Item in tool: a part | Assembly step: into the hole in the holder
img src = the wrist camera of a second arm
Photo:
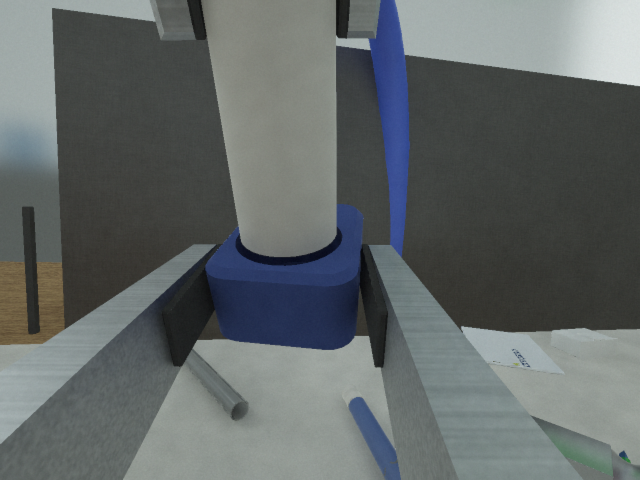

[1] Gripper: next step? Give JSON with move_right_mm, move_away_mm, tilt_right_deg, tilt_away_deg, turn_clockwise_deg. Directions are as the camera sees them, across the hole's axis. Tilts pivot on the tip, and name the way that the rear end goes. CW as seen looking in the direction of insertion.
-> {"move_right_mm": 0.0, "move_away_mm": 0.0, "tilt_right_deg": 0, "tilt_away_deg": 0, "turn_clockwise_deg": 0}

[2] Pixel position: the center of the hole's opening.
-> (289, 236)

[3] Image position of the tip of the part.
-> (289, 232)

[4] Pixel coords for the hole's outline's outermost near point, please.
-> (291, 265)

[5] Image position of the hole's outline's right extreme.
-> (341, 232)

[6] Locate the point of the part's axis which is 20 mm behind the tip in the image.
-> (283, 161)

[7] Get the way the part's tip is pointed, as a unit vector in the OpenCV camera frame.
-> [0.02, 0.87, 0.49]

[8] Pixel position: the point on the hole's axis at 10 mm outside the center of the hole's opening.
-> (286, 204)

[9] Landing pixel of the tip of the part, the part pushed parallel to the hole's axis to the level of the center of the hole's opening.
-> (289, 236)
